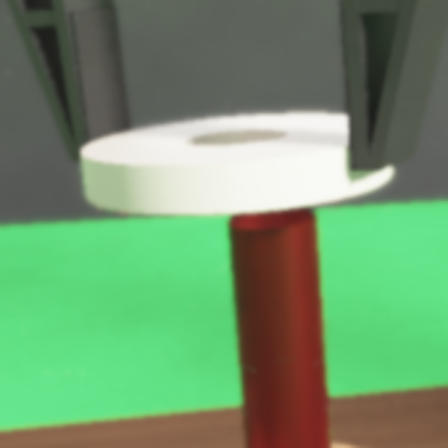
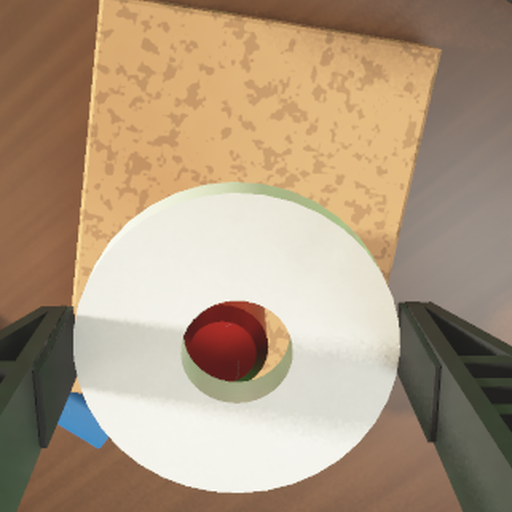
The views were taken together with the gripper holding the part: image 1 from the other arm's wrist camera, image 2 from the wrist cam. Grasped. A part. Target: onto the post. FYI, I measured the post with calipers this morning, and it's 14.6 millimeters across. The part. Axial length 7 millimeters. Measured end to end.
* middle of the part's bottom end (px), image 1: [238, 183]
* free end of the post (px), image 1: [271, 206]
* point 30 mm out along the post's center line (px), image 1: [256, 6]
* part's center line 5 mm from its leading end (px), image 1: [236, 150]
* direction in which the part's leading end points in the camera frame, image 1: [0.07, 0.94, 0.33]
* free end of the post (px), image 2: [222, 352]
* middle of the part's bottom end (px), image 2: [236, 334]
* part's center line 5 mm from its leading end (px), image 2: [236, 347]
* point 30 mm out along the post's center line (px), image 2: [219, 451]
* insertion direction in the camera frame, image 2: [-0.01, -0.36, 0.93]
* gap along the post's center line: 4.4 mm
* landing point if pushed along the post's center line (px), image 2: [236, 322]
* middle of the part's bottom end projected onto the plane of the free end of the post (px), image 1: [241, 211]
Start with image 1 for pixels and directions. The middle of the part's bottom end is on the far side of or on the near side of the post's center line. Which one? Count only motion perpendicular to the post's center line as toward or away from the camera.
near side
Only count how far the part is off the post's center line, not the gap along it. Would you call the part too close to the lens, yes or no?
Yes
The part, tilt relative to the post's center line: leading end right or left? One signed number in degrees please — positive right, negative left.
0
